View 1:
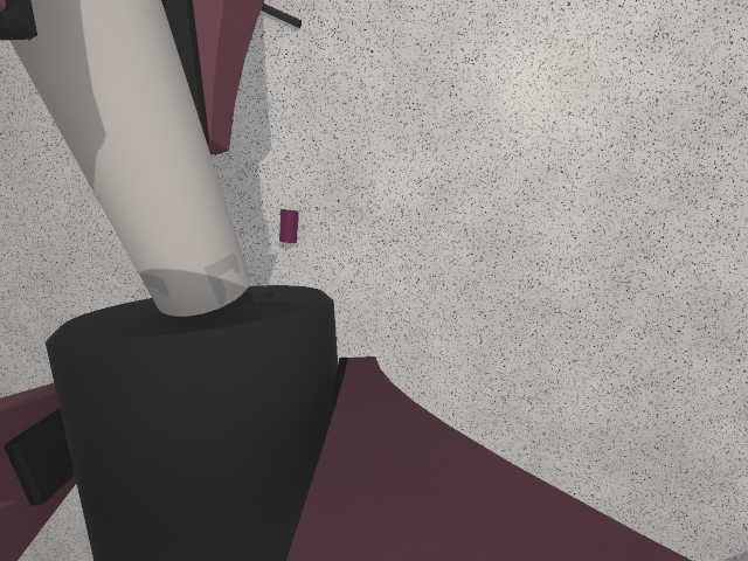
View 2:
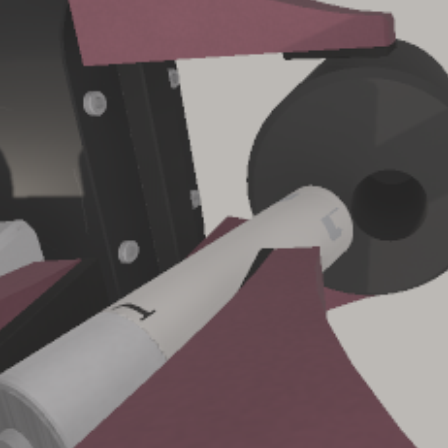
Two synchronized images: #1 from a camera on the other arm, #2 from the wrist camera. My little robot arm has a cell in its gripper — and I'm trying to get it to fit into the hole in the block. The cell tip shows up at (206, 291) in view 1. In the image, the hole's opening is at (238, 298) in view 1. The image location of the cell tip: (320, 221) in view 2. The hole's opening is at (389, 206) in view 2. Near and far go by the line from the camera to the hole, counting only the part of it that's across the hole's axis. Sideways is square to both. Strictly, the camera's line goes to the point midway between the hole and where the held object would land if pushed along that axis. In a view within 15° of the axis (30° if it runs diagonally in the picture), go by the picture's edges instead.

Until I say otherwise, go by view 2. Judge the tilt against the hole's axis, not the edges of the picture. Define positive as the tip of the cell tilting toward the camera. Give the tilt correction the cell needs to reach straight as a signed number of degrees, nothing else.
-6
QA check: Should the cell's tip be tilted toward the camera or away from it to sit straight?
The tip should be tilted 6° away from the camera.
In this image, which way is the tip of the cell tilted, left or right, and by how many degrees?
Right, 24 degrees
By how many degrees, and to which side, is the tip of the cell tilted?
24° to the right
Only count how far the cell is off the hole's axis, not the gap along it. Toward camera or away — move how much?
3.8 mm toward the camera.
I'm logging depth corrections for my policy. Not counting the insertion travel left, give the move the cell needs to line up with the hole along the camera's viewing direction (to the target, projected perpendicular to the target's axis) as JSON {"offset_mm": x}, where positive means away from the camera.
{"offset_mm": -3.8}
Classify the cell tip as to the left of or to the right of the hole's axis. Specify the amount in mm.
left, 12.2 mm
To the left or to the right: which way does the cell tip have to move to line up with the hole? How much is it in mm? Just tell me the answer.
right, 12.2 mm
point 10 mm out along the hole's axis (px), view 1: (232, 251)
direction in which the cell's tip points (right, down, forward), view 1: [0.05, 0.84, 0.55]
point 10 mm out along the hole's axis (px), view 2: (388, 230)
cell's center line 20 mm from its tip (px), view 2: (245, 279)
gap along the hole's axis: 3.7 mm
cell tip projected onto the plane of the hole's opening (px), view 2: (323, 212)
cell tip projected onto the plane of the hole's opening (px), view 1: (209, 312)
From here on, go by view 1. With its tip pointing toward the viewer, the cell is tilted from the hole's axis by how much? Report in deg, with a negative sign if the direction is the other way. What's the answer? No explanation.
-22
